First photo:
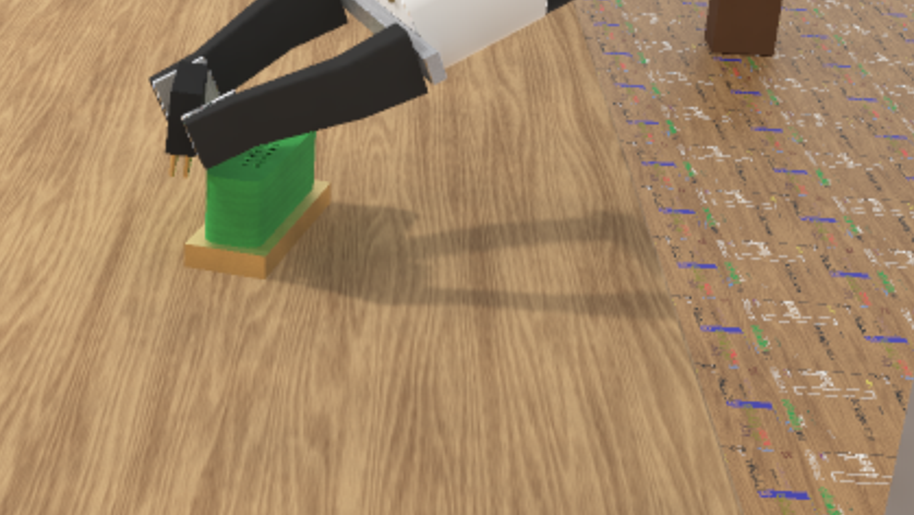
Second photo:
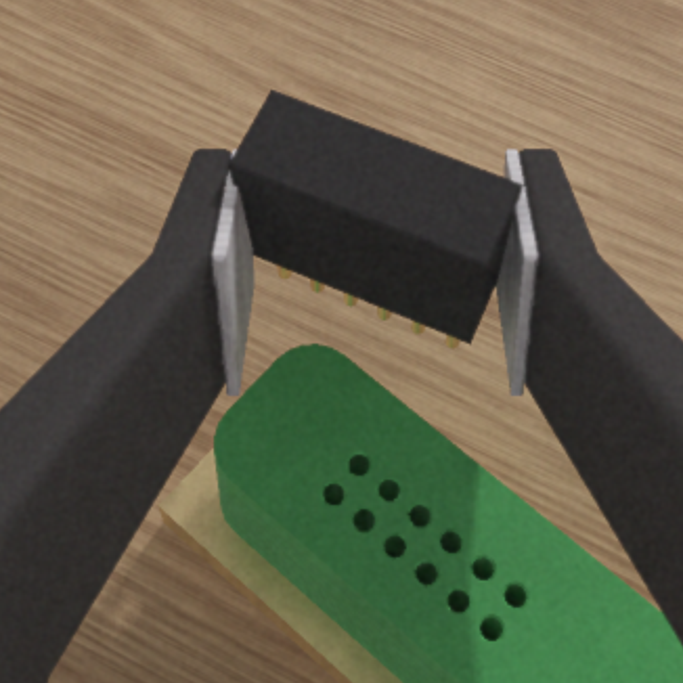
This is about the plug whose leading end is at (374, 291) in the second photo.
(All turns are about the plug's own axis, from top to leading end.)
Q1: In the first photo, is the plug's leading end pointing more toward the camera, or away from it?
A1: away
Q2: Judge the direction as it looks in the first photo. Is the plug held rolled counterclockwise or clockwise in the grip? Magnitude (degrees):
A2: clockwise, 24°
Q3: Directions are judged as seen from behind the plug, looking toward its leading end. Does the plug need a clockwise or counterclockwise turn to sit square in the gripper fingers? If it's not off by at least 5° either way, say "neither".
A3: counterclockwise
